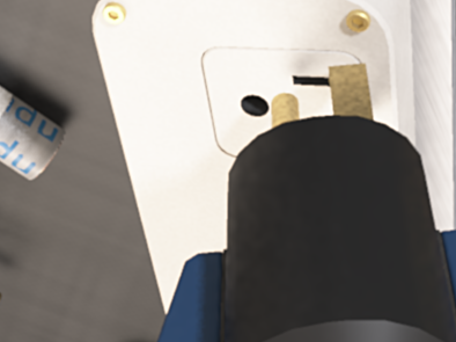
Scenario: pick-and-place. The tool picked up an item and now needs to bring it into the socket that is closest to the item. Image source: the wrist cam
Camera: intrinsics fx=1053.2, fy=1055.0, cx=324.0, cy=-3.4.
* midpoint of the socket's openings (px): (286, 107)
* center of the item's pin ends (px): (318, 98)
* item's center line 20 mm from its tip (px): (326, 182)
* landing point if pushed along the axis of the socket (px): (322, 83)
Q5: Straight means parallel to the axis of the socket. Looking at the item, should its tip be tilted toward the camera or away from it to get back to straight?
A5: toward
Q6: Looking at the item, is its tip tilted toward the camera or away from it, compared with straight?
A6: away
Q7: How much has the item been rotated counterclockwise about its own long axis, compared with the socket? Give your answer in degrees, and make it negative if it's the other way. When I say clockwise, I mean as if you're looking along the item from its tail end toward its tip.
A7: -1
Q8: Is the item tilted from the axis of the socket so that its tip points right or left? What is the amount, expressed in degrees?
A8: left, 12°
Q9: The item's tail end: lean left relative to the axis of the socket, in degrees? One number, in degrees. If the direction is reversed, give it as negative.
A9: -12
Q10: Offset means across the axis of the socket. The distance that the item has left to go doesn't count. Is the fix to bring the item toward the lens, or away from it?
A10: Away from the lens, 8 mm.
